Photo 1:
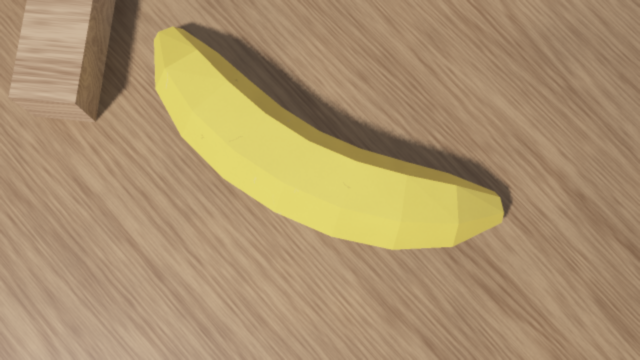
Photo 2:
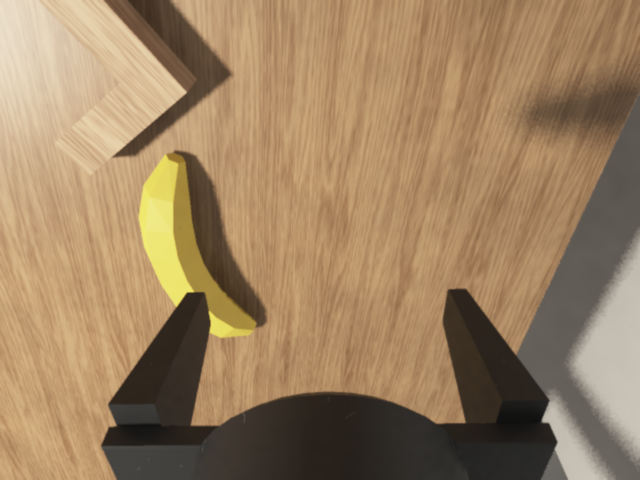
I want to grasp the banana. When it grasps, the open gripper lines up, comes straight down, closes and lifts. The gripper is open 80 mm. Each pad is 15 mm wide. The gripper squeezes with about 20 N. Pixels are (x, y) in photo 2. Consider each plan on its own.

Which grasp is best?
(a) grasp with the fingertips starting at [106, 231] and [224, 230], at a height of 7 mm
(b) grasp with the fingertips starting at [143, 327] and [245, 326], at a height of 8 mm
(a)

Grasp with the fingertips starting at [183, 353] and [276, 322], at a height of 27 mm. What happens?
The fingers miss it, and close on air.

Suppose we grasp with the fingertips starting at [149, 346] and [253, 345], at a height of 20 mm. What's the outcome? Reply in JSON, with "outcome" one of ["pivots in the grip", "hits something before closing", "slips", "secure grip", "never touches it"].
{"outcome": "never touches it"}

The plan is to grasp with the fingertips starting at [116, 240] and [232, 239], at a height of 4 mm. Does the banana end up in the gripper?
Yes.
